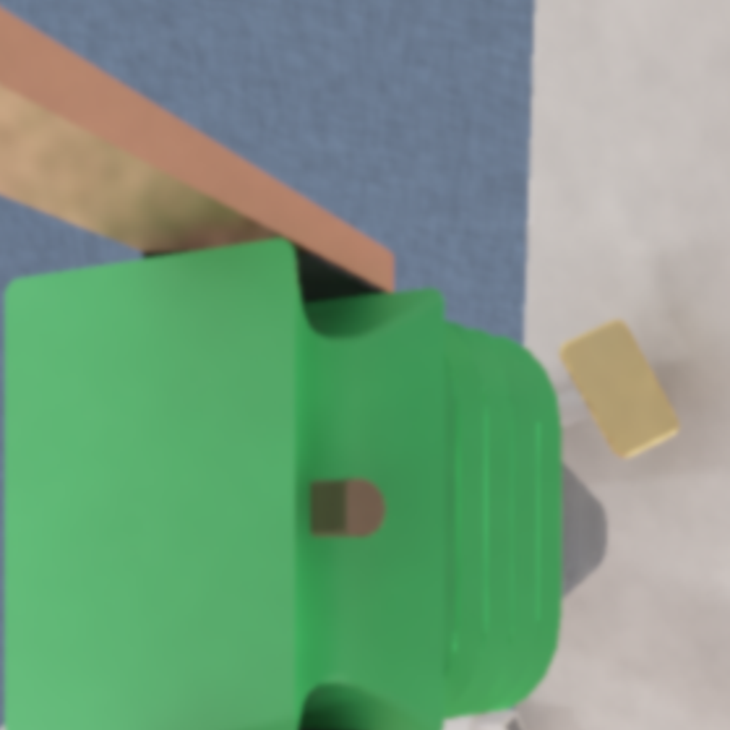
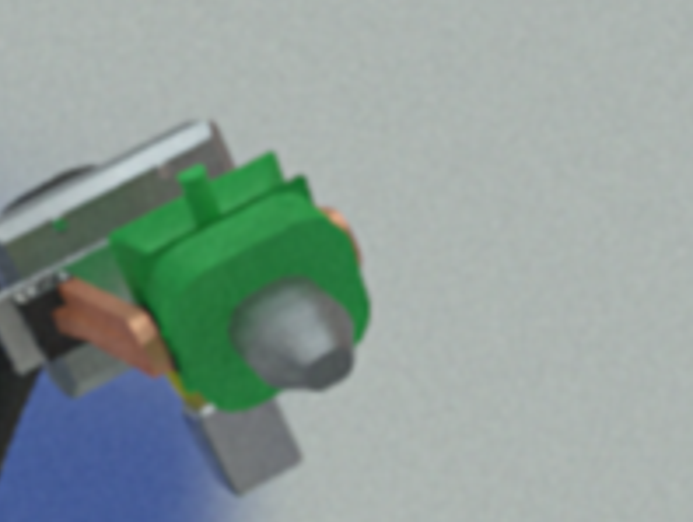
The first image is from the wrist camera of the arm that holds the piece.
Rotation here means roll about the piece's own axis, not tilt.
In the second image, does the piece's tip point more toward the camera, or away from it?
toward
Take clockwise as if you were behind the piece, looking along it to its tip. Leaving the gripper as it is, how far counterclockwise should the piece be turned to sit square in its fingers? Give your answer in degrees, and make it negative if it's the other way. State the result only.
0
